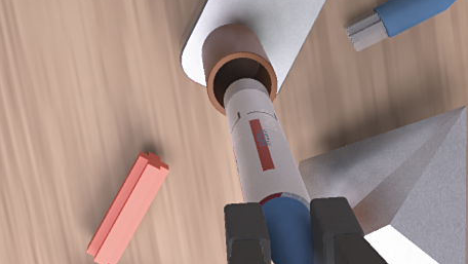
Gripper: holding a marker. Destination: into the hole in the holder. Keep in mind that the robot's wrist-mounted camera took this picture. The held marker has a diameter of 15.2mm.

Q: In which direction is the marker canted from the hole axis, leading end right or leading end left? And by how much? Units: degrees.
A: 0 degrees
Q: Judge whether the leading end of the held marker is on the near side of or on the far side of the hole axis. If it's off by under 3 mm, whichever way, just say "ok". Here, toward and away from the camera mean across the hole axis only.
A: ok
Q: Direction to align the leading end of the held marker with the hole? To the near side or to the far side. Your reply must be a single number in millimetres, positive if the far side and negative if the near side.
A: 0.0
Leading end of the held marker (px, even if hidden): (246, 99)
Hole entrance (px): (242, 86)
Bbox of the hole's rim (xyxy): [212, 57, 271, 114]
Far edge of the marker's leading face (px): (251, 117)
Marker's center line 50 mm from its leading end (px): (262, 155)
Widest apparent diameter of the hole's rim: 59 px
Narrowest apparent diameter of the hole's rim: 56 px
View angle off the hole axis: 17 degrees
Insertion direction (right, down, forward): [0.02, -0.18, 0.98]
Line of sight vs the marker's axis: 18 degrees
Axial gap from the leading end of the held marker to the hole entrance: 15.3 mm
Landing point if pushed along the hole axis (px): (242, 86)
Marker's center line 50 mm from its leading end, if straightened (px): (263, 155)
